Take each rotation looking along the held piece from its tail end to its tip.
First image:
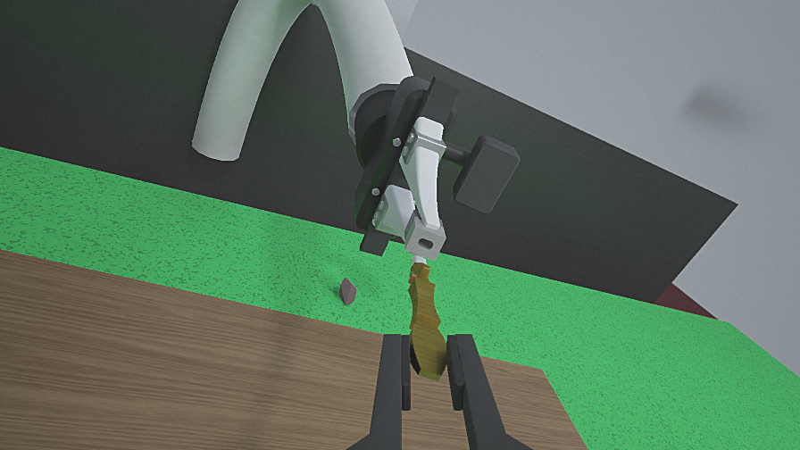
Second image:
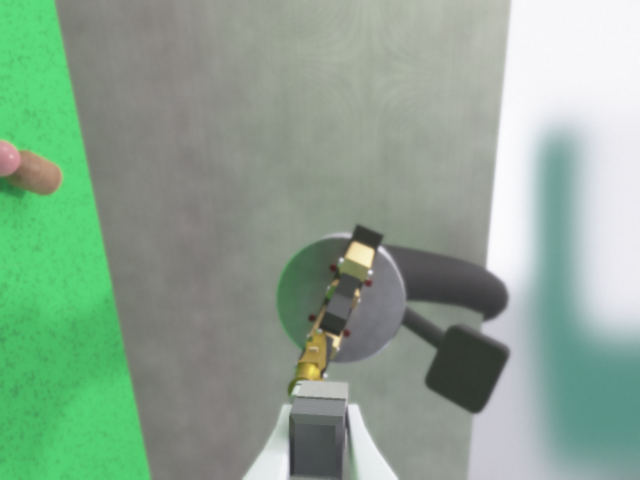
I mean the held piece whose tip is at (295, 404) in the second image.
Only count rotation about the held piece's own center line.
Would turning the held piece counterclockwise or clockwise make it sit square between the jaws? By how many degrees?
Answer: Counterclockwise, 22.2°

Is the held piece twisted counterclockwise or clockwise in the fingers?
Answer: Clockwise
